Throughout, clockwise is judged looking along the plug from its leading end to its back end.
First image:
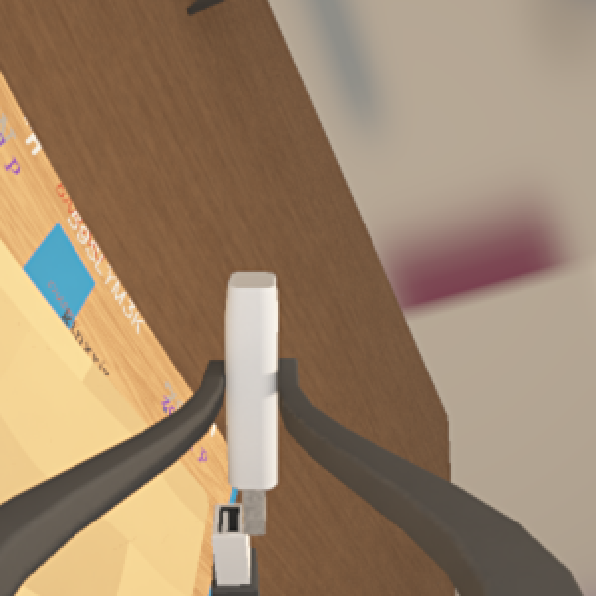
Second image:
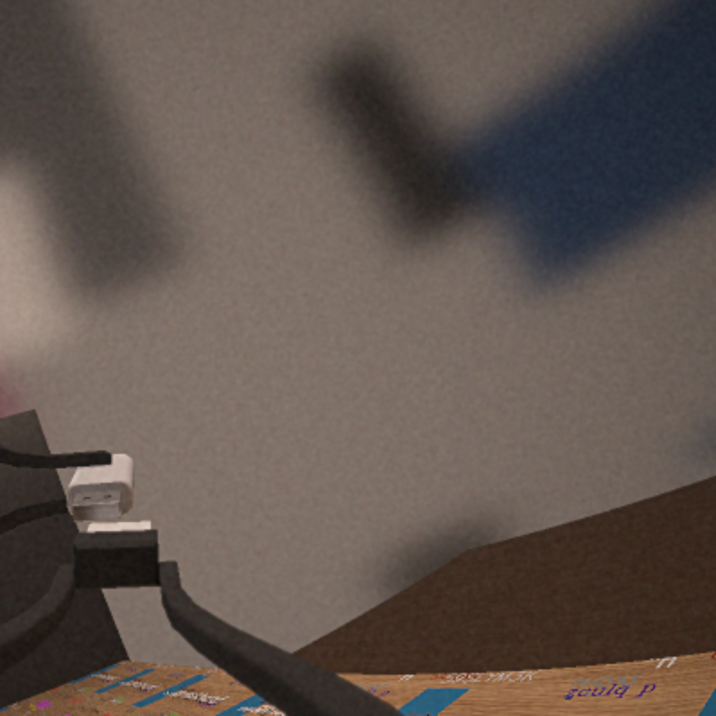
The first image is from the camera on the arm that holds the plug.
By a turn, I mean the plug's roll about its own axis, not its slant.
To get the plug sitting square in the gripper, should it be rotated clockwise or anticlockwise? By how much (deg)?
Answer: 0°
